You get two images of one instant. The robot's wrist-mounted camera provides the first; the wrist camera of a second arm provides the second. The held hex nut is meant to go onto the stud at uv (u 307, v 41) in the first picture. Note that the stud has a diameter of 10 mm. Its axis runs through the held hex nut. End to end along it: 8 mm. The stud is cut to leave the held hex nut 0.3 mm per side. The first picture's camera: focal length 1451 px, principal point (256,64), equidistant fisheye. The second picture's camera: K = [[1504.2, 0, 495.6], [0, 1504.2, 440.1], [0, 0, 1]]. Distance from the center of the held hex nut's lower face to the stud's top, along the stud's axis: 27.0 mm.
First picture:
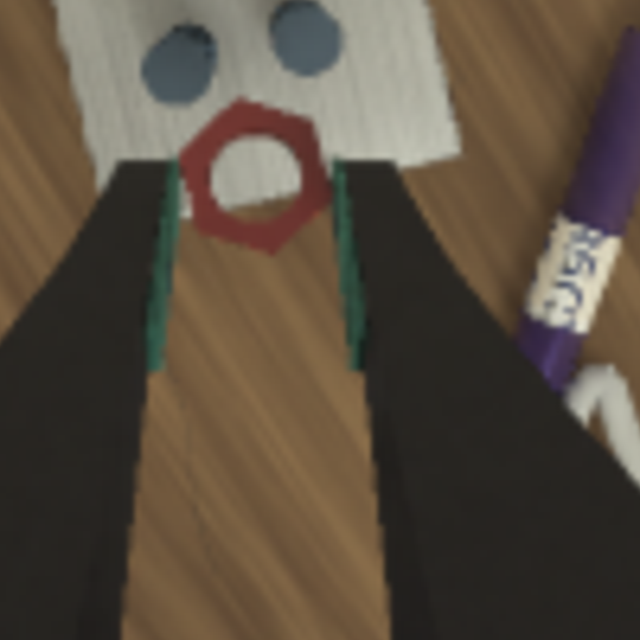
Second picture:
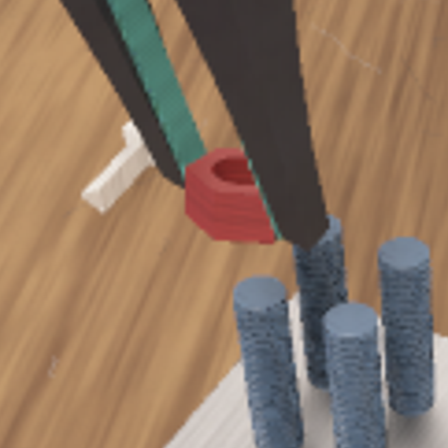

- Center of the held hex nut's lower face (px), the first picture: (255,180)
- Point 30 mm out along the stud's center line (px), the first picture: (316,57)
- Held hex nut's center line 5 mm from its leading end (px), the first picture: (255,177)
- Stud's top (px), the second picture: (350,318)
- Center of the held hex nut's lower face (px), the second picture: (243,219)
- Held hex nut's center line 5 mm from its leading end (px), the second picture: (245,191)
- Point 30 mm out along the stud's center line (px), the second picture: (338,176)
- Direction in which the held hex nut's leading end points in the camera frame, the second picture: [-0.13, 0.82, 0.56]
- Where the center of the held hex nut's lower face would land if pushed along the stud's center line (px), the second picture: (261,346)
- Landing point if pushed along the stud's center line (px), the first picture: (255,149)
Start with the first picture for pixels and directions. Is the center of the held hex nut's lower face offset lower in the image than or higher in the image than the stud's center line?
Lower
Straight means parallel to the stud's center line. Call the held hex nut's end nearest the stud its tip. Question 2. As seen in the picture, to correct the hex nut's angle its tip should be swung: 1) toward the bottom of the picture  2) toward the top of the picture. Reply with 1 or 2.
2
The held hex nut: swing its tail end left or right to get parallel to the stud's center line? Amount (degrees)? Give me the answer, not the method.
0 deg
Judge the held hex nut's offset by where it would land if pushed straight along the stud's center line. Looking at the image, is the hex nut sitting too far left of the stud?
Yes
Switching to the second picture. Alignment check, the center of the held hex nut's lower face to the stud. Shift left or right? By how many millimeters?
Right, 16 mm
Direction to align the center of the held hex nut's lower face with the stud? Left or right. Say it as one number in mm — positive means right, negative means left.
16
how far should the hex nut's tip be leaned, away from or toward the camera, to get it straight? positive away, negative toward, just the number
+9°
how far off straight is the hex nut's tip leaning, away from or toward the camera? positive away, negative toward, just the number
-9°
